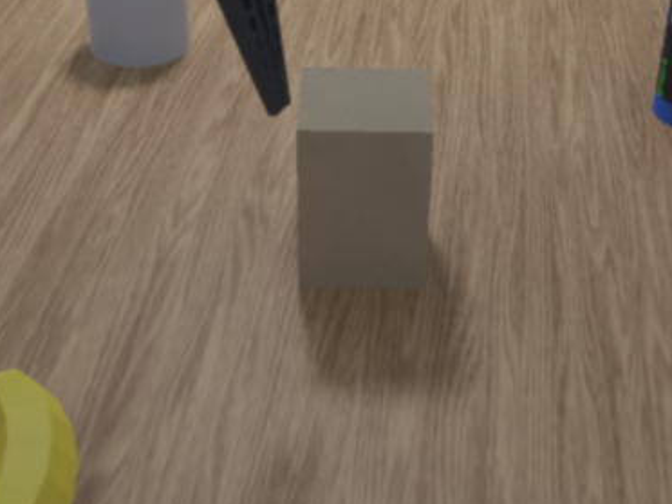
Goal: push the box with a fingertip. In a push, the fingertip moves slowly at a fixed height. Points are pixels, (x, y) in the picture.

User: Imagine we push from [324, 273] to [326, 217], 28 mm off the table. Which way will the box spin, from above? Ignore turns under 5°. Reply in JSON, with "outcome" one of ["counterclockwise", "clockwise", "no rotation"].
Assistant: {"outcome": "clockwise"}
